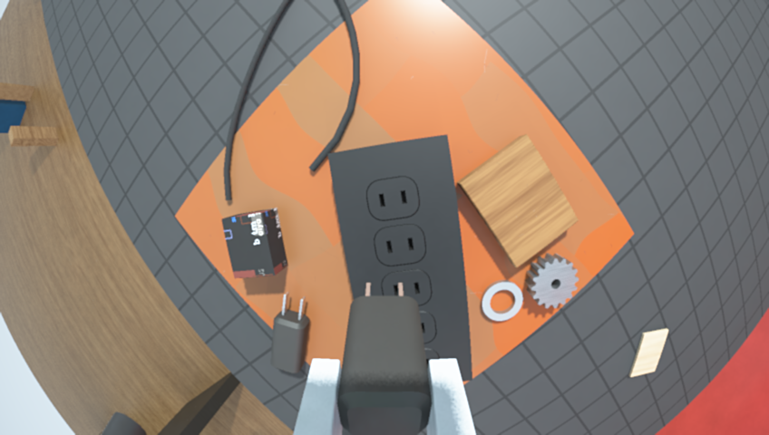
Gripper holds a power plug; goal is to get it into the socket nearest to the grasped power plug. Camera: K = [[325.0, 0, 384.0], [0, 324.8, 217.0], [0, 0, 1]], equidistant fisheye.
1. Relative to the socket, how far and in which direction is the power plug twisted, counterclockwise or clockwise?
It's twisted 10° clockwise.
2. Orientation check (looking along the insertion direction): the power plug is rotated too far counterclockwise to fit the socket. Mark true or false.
False
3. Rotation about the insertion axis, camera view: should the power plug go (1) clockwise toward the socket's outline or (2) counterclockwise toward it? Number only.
2
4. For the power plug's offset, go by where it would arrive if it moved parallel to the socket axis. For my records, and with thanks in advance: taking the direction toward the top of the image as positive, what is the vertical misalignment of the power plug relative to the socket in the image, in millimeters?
-3 mm
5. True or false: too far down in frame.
True
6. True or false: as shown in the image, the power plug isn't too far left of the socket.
False
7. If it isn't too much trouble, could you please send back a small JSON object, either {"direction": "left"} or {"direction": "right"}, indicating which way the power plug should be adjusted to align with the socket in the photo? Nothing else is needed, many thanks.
{"direction": "right"}
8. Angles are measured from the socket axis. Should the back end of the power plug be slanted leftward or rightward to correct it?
It should be slanted leftward.
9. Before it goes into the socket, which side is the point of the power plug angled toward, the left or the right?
It's angled toward the left.
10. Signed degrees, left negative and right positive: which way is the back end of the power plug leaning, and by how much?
+5°
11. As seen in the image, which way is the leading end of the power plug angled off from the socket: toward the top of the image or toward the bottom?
top
